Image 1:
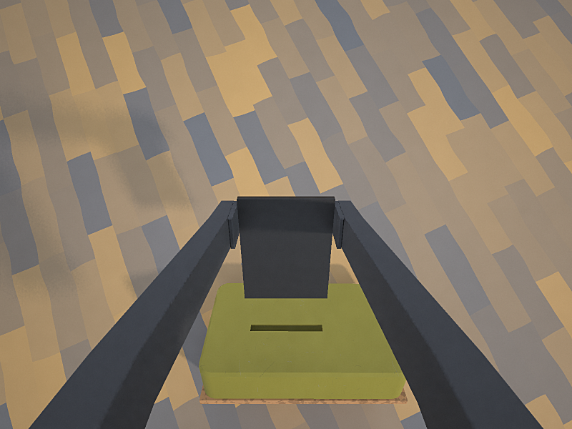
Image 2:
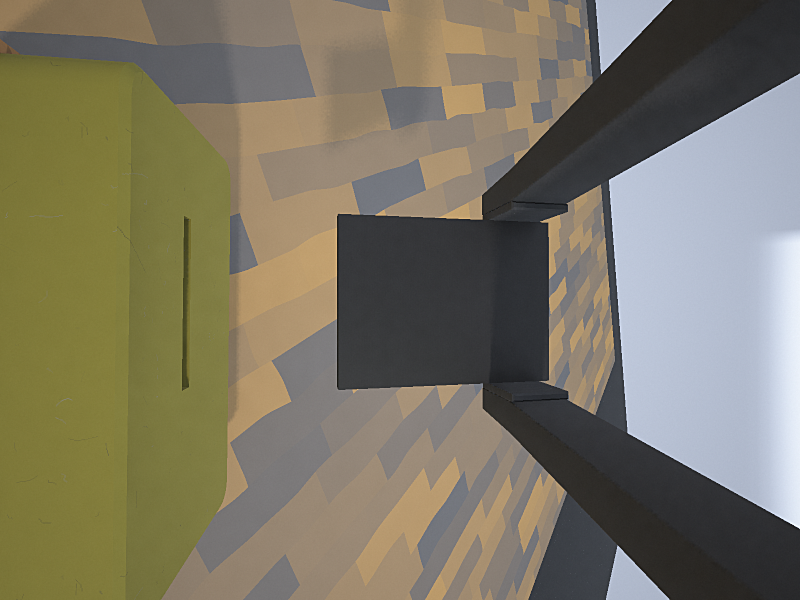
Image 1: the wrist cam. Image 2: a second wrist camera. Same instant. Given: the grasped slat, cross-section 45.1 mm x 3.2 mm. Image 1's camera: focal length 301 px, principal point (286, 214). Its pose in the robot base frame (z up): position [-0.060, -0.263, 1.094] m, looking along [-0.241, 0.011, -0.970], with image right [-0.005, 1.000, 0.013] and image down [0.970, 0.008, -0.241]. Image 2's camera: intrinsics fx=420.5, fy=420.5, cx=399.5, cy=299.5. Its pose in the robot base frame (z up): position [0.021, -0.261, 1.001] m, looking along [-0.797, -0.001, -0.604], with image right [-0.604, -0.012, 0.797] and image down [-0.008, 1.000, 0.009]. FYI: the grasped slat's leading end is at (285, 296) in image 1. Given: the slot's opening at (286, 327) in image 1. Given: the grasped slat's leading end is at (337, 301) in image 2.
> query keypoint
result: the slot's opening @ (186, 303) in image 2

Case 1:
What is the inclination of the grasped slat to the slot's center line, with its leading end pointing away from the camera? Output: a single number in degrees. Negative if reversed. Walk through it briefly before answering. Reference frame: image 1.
If it were straight, the grasped slat would be seen about 42° from end-on
It's seen about 48° from end-on
Its rear end leans 48 - 42 = 6° away from the camera, so its leading end points towards the camera
Final answer: -6
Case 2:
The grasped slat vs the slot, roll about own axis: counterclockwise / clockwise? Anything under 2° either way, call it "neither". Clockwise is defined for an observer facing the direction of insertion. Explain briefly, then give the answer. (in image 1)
Across its leading end, its midline runs from (245, 296) to (326, 296)
Matched to the slot, that would run from (245, 297) to (326, 296)
So it's rolled about 0°
Final answer: neither
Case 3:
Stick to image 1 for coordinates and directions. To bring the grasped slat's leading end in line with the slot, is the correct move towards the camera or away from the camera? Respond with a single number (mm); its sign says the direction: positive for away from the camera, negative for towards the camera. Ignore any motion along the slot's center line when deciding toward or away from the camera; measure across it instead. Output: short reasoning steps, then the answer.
Image 1: leading end at (285, 296), slot at (286, 327)
Image 2: leading end at (337, 301), slot at (186, 303)
Let g be the gap along the axis, d the offset away from image 1's camera, and s the offset to the right in image 1
s ≈ -0.7 mm
In image 1 it looks 16.0 mm out along the axis: 0.6 g + 0.8 d = 16.0
In image 2 it looks 34.8 mm out along the axis: 0.94 g + 0.35 d = 34.8
Solving: g = 41.0 mm, d = -10.8 mm
Final answer: 10.8
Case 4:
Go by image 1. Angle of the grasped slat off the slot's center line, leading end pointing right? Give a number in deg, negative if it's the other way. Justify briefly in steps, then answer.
Leading end at (285, 296)
50 mm back along its center line: (285, 216)
If it were straight, that would be at (287, 221)
The difference has a component of 1.5 px left
At about 2.13 px/mm, that's 1.5 / 2.13 = 0.7 mm
Its rear end leans asin(0.7 / 50) = 1° that way, so its leading end points right
Final answer: 1
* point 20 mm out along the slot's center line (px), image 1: (286, 307)
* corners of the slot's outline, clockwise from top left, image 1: (250, 324), (321, 324), (322, 331), (250, 331)
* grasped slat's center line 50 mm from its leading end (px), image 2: (515, 301)
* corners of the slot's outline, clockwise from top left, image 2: (184, 215), (191, 219), (189, 387), (181, 390)
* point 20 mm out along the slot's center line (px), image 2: (261, 304)
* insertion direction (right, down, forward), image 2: [-0.99, -0.01, -0.11]
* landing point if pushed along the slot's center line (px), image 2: (169, 299)
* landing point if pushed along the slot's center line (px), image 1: (285, 343)
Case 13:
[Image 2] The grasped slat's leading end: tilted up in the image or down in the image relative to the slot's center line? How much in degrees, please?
down, 1°
